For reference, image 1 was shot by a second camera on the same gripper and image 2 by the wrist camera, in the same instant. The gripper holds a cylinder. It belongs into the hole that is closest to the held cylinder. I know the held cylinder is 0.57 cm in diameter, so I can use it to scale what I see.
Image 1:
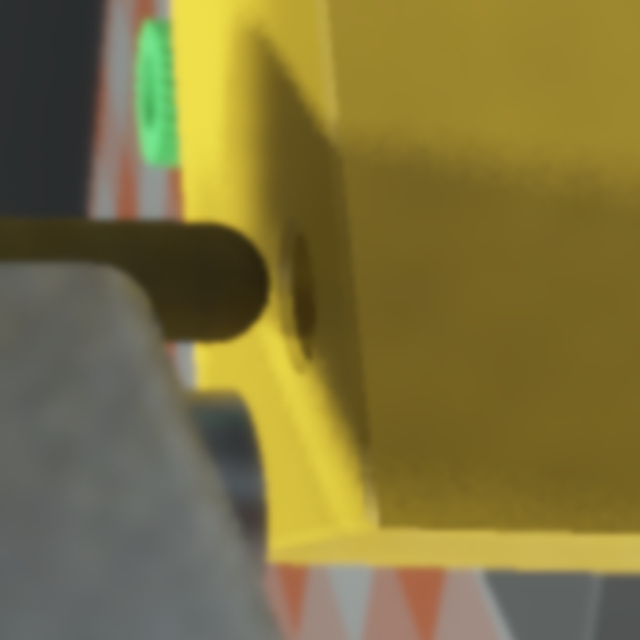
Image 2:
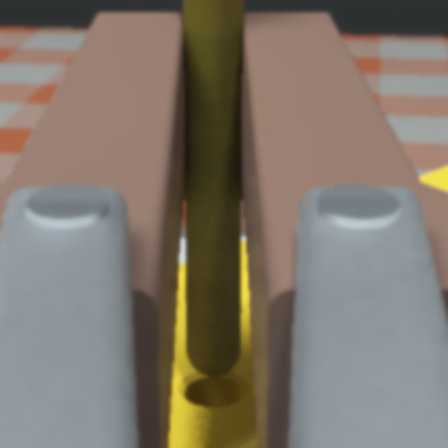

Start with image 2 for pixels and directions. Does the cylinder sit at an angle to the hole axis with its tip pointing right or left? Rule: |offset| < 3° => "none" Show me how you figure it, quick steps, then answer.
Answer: Tip at (213, 371)
30 mm back along its center line: (213, 92)
If it were straight, that would be at (209, 88)
The difference has a component of 3.9 px right
At about 10.16 px/mm, that's 3.9 / 10.16 = 0.4 mm
Its back end leans asin(0.4 / 30) = 1° that way, so its tip points left
Final answer: none
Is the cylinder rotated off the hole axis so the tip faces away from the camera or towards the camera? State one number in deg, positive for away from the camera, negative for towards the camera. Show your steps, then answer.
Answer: Tip at (213, 371)
30 mm back along its center line: (213, 92)
If it were straight, that would be at (209, 88)
The difference has a component of 3.8 px towards the camera
At about 2.96 px/mm, that's 3.8 / 2.96 = 1.3 mm
Its back end leans asin(1.3 / 30) = 2° that way, so its tip points away from the camera
Final answer: 2
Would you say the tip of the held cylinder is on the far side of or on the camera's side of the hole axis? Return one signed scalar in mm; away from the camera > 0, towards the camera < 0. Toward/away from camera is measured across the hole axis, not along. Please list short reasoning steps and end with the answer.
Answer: Image 2: tip at (213, 371), hole at (213, 387)
Image 1: tip at (267, 282), hole at (295, 296)
Let g be the gap along the axis, d the offset away from image 2's camera, and s the offset to the right in image 2
s ≈ 0.0 mm
In image 2 it looks 1.5 mm out along the axis: 0.86 g + 0.51 d = 1.5
In image 1 it looks -0.6 mm across the axis (down is positive): -0.5 d - 0.87 s = -0.6
Solving: g = 1.0 mm, d = 1.2 mm
Final answer: 1.2
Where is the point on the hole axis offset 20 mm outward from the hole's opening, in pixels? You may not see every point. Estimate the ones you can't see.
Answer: (210, 199)
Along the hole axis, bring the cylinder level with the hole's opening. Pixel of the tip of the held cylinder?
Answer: (213, 381)
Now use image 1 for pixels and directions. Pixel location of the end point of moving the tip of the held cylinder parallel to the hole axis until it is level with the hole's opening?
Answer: (289, 282)
